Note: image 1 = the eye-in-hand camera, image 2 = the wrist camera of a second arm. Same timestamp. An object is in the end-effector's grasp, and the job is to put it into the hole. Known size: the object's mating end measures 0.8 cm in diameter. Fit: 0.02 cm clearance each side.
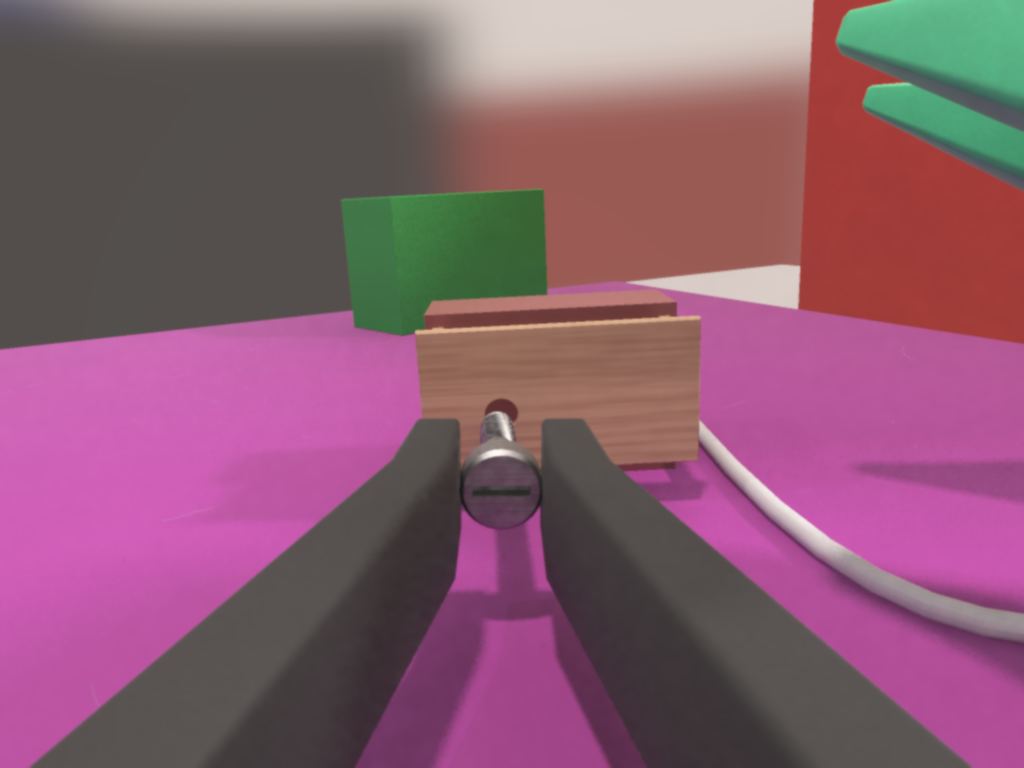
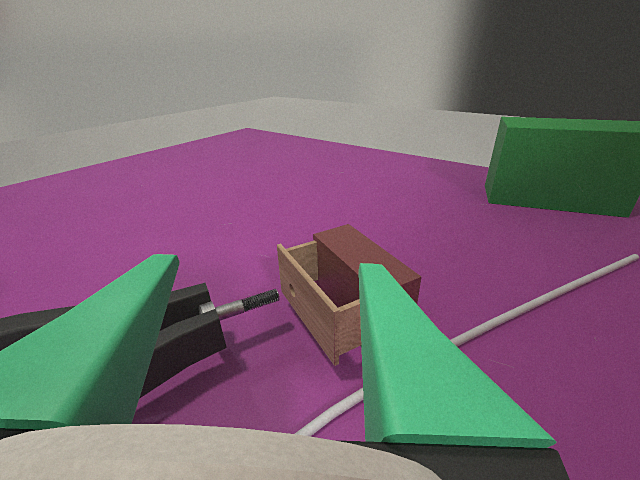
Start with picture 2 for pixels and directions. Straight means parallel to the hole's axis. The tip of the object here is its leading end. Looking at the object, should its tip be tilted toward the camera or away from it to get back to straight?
toward
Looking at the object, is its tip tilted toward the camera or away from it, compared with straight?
away
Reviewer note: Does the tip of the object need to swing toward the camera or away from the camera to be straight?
The tip needs to swing 2° toward the camera.
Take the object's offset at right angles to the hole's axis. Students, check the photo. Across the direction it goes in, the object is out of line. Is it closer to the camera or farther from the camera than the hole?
Farther
